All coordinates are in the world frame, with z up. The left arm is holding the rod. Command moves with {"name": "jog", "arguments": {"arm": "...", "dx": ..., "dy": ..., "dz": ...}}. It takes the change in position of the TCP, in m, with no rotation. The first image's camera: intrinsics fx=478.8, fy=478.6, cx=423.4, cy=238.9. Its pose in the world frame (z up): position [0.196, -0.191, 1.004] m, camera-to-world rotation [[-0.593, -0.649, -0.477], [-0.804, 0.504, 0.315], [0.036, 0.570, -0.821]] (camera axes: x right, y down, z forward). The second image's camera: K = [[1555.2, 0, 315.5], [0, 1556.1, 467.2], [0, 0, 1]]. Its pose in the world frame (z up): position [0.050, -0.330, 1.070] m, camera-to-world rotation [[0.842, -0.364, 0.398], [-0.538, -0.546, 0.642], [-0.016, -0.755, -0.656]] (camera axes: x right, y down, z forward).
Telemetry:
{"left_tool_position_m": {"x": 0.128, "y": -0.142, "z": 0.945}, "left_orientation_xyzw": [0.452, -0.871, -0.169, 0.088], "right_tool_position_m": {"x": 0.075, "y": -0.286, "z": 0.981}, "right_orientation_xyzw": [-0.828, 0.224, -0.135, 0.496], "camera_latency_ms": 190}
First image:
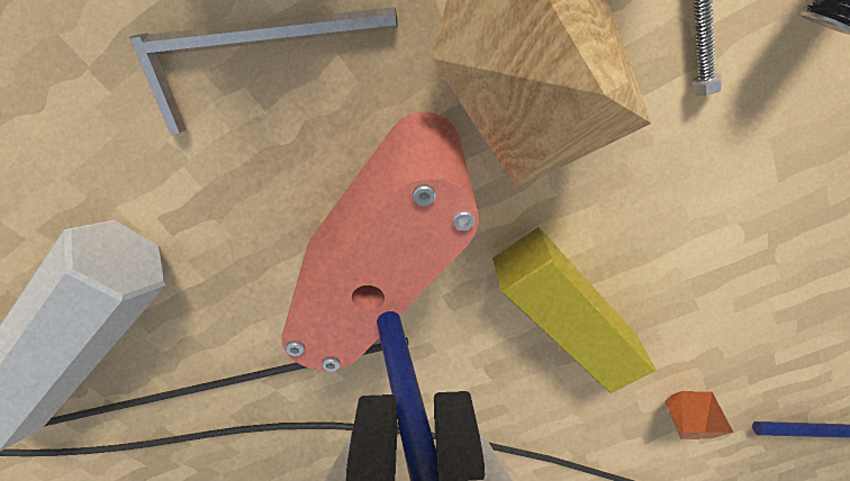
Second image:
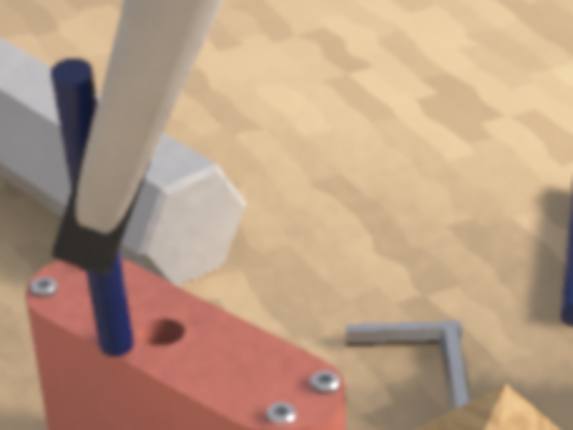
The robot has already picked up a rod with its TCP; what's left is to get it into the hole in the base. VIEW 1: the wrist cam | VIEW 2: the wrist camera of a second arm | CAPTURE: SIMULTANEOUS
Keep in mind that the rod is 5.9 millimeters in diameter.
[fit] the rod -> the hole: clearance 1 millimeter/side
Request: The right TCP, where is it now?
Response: {"x": 0.075, "y": -0.286, "z": 0.981}
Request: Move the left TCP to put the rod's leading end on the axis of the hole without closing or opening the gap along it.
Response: {"name": "jog", "arguments": {"arm": "left", "dx": 0.008, "dy": 0.000, "dz": 0.000}}
